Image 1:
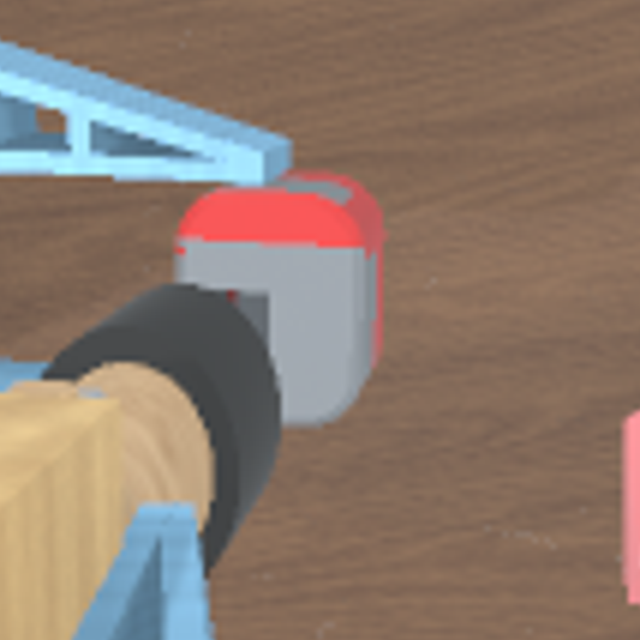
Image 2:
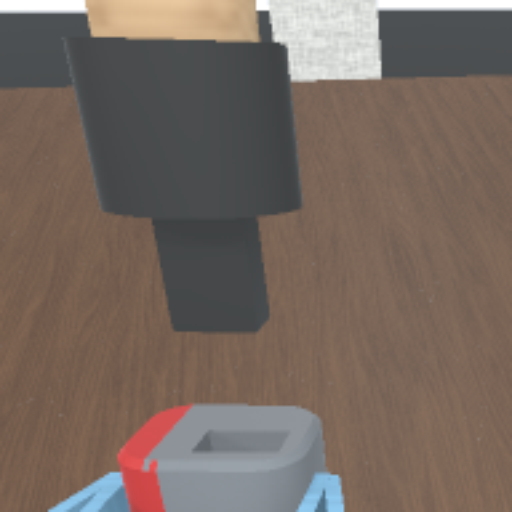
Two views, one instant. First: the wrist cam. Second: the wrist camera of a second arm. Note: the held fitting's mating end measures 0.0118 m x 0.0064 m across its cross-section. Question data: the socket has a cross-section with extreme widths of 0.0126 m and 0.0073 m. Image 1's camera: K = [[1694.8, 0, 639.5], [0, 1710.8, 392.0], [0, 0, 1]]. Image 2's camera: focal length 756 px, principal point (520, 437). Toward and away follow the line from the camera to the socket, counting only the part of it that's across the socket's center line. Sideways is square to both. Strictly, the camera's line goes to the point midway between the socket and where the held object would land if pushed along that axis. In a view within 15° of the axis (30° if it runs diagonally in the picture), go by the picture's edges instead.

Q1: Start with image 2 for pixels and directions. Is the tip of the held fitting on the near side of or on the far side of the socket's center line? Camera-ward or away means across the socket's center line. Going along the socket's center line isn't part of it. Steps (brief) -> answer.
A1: Image 2: tip at (223, 325), socket at (242, 441)
Image 1: tip at (222, 372), socket at (237, 344)
Let g be the gap along the axis, d the offset away from image 2's camera, and s the offset to the right in image 2
s ≈ -0.1 mm
In image 2 it looks 16.9 mm out along the axis: 0.9 g + 0.43 d = 16.9
In image 1 it looks 3.4 mm out along the axis: 0.3 g - 0.84 d + 0.44 s = 3.4
Solving: g = 17.7 mm, d = 2.2 mm
=> far side
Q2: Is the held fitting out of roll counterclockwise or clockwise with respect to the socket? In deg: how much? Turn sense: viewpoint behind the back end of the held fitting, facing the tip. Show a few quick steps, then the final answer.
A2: Across its tip, its midline runs from (183, 325) to (262, 326)
Matched to the socket, that would run from (183, 325) to (262, 326)
So it's rolled about 0°
=> 0 degrees
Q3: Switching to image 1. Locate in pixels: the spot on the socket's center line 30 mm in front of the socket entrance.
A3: (174, 410)
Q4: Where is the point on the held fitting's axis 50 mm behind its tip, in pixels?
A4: (82, 522)
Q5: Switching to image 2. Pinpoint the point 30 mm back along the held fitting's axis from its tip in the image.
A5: (187, 97)
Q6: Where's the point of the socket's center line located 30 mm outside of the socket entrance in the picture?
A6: (211, 241)
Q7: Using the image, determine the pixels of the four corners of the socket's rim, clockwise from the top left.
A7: (208, 430), (290, 431), (278, 452), (191, 452)
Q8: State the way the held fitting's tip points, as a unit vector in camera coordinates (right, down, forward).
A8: [-0.02, 0.90, 0.45]
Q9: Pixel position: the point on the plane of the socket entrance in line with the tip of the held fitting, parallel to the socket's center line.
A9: (240, 435)
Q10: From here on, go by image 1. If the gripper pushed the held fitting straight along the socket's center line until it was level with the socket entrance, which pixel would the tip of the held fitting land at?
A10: (255, 337)
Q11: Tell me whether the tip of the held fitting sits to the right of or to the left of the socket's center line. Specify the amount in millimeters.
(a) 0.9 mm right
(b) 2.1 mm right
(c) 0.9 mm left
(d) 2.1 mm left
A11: b
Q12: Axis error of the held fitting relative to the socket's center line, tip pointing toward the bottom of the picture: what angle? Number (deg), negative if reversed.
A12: 0
